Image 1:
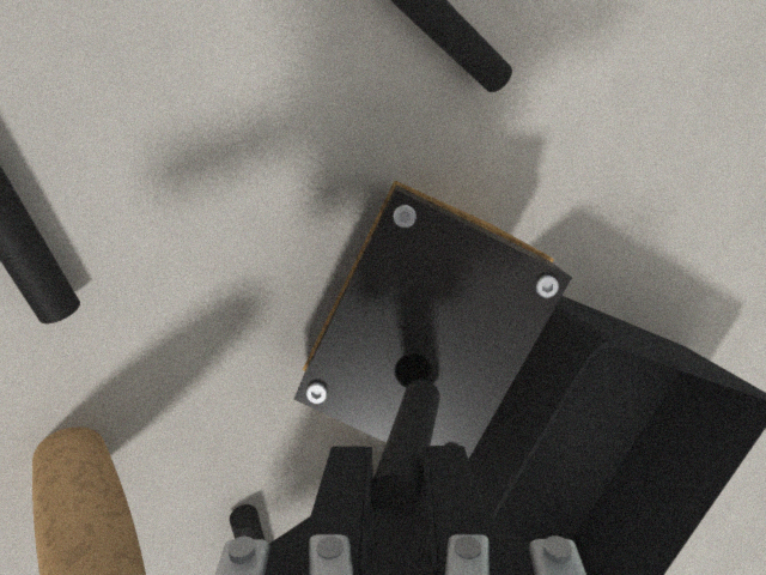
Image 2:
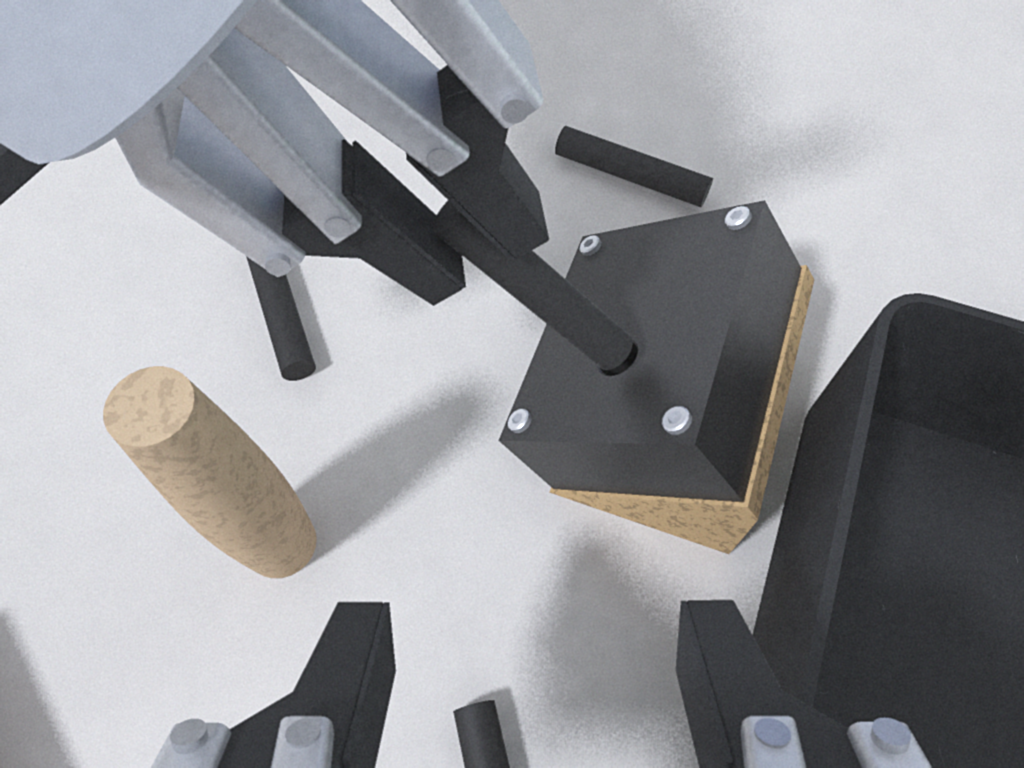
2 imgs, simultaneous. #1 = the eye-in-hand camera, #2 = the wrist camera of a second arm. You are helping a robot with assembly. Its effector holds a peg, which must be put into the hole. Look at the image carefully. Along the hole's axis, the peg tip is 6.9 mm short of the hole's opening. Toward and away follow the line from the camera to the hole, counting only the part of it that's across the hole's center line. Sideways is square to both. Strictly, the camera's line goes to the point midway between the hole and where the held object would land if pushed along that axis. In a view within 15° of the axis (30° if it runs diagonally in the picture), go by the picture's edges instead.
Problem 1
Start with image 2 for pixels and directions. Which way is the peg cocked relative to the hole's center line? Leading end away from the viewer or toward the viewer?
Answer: toward
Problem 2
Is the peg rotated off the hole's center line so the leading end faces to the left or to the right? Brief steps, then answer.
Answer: Leading end at (614, 351)
50 mm back along its center line: (463, 223)
If it were straight, that would be at (491, 205)
The difference has a component of 33.5 px to the left
At about 5.0 px/mm, that's 33.5 / 5.0 = 6.7 mm
Its rear end leans asin(6.7 / 50) = 8° that way, so its leading end points to the right
=> right
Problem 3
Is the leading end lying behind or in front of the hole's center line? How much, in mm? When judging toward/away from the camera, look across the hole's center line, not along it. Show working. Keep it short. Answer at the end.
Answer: Image 2: leading end at (614, 351), hole at (617, 357)
Image 1: leading end at (422, 396), hole at (413, 371)
Let g be the gap along the axis, d the offset away from image 2's camera, and s the offset to the right in image 2
s ≈ 0.4 mm
In image 2 it looks 1.5 mm out along the axis: 0.75 g + 0.66 d = 1.5
In image 1 it looks 7.3 mm out along the axis: 0.35 g - 0.89 d - 0.28 s = 7.3
Solving: g = 6.9 mm, d = -5.6 mm
=> 5.6 mm in front
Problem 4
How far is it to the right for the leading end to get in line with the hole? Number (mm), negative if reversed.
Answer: -0.4
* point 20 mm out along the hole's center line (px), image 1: (415, 397)
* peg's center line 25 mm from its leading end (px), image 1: (411, 434)
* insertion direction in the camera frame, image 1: [0.03, -0.21, 0.98]
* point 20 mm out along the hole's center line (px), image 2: (575, 307)
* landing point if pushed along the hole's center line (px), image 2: (628, 367)
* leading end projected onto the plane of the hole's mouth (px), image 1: (421, 387)
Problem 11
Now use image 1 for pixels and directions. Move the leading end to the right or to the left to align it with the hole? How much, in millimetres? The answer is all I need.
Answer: 2.0 mm left
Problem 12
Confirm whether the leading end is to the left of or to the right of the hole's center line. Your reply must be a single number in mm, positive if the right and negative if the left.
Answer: 2.0
